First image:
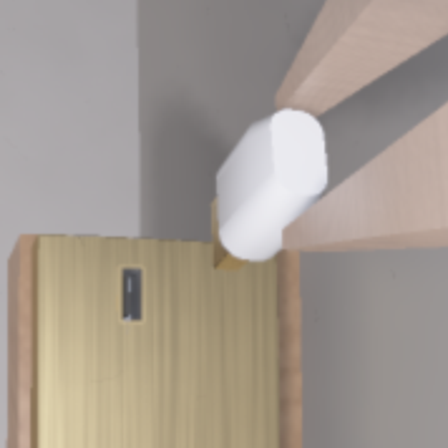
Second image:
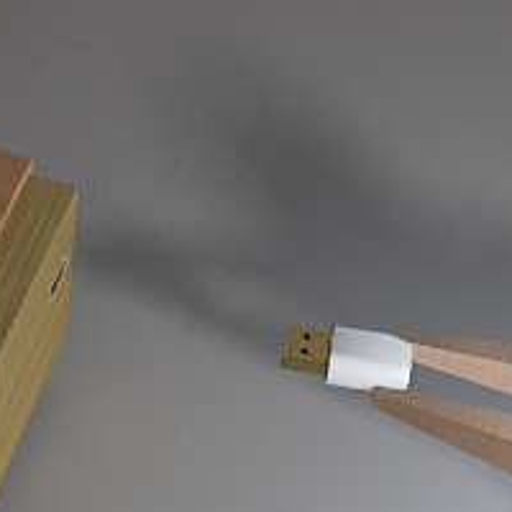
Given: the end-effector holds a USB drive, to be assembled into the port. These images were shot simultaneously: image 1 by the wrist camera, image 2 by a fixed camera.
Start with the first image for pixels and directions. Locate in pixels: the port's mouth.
(131, 294)
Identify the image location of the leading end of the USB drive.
(224, 237)
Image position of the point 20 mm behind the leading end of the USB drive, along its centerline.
(265, 190)
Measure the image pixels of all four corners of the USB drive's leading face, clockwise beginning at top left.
(210, 203), (235, 205), (238, 271), (213, 269)
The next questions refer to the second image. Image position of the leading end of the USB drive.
(283, 346)
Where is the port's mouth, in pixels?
(57, 279)
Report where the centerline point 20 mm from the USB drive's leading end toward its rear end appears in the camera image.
(358, 358)
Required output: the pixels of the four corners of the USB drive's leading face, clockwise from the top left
(286, 324), (281, 357), (279, 368), (284, 336)
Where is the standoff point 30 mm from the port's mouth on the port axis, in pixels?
(164, 308)
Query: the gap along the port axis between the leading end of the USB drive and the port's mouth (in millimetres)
62.9
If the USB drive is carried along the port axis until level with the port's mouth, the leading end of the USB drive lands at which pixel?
(56, 284)
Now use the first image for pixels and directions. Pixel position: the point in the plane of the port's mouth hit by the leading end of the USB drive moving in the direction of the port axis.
(139, 294)
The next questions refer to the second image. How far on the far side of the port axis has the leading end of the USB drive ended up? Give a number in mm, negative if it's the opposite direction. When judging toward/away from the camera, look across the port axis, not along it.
1.2
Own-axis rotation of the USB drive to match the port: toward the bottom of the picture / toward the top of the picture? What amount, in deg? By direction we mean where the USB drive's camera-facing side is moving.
2° down
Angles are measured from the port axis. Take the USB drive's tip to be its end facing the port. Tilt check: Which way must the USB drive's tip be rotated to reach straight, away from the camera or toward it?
The tip must be rotated 5° away from the camera.
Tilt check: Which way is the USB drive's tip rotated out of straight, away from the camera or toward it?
The tip is rotated 5° toward the camera.
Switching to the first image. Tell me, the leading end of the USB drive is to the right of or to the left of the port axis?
right
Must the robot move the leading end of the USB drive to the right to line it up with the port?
no
